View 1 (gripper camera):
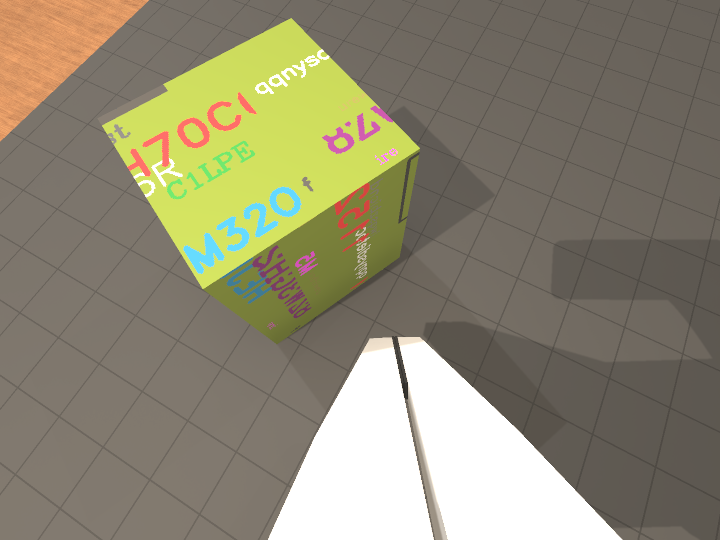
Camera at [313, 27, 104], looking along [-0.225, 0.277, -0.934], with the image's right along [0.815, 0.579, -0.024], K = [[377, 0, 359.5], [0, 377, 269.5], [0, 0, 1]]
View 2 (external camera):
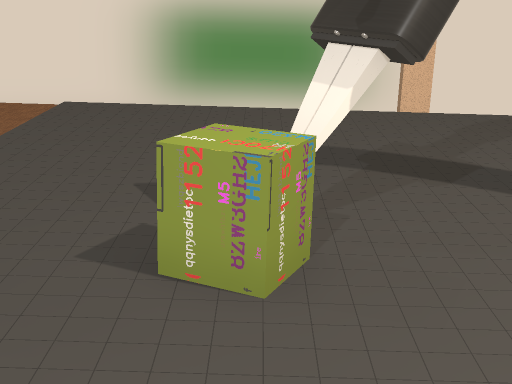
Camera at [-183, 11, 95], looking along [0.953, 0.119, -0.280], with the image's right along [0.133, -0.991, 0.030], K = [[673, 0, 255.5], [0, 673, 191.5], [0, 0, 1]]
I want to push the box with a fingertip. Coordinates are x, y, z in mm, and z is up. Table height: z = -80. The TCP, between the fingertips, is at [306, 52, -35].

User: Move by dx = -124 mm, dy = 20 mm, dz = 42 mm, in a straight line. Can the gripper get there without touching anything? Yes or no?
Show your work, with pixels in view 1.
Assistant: Path of the gripper's tip: [394, 343] to [139, 71]
Height above the table: 45 mm to 87 mm
After 34 mm, a finger hits the box at [304, 269].
Answer: No

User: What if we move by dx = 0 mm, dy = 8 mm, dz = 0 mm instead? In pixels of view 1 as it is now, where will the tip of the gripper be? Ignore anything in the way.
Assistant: [406, 324]
